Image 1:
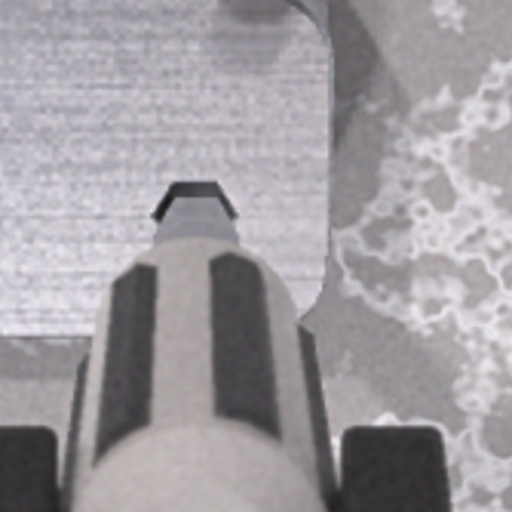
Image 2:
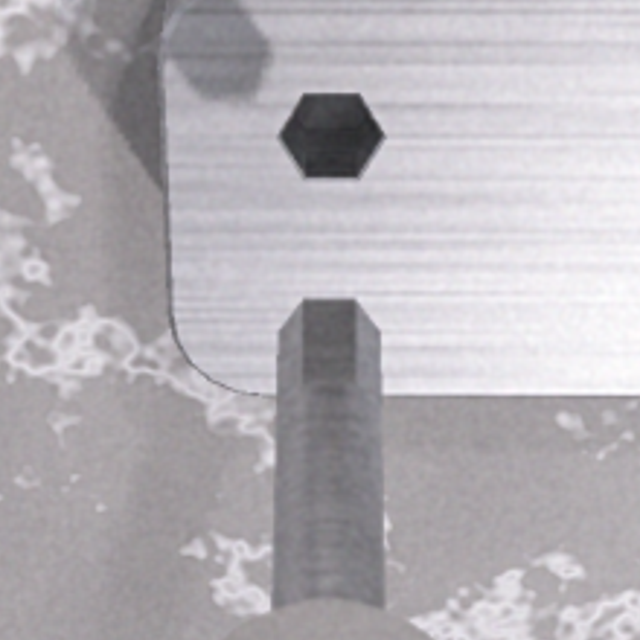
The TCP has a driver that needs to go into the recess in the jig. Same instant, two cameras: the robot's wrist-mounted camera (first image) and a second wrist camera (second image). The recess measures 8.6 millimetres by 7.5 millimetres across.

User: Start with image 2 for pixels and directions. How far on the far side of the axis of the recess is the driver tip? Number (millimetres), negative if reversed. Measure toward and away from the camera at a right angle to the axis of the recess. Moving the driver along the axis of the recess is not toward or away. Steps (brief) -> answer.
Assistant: Image 2: tip at (329, 327), recess at (331, 137)
Image 1: tip at (196, 232), recess at (194, 216)
Let g be the gap along the axis, d the offset away from image 2's camera, and s the offset to the right in image 2
s ≈ -0.2 mm
In image 2 it looks 14.8 mm out along the axis: 0.41 g + 0.91 d = 14.8
In image 1 it looks 1.6 mm out along the axis: 0.46 g - 0.89 d + 0.01 s = 1.6
Solving: g = 18.7 mm, d = 7.9 mm
Final answer: 7.9
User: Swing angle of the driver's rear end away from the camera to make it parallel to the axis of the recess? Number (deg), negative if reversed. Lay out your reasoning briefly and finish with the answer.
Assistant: Tip at (329, 327)
20 mm back along its center line: (328, 513)
If it were straight, that would be at (329, 461)
The difference has a component of 55.9 px further from the camera
At about 11.59 px/mm, that's 55.9 / 11.59 = 4.8 mm
Its rear end leans asin(4.8 / 20) = 14° that way, so its tip points nearer to the camera
Final answer: -14
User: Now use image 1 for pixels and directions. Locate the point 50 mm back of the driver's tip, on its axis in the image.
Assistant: (197, 391)
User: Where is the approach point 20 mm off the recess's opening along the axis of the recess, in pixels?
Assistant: (194, 313)
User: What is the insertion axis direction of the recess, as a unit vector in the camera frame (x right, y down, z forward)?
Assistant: [0.00, -0.29, 0.96]
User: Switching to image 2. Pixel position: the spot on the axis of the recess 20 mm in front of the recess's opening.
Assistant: (332, 246)
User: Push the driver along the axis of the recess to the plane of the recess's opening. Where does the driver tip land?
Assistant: (329, 222)
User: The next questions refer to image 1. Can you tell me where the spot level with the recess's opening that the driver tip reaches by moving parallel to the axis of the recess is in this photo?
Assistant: (196, 147)
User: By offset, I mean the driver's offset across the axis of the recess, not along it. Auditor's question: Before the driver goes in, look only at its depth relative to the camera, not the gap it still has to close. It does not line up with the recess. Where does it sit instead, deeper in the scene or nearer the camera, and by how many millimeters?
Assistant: Nearer the camera, 7.9 mm
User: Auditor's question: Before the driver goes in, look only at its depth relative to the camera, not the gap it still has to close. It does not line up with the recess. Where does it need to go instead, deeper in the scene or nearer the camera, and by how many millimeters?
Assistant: Deeper in the scene, 7.9 mm
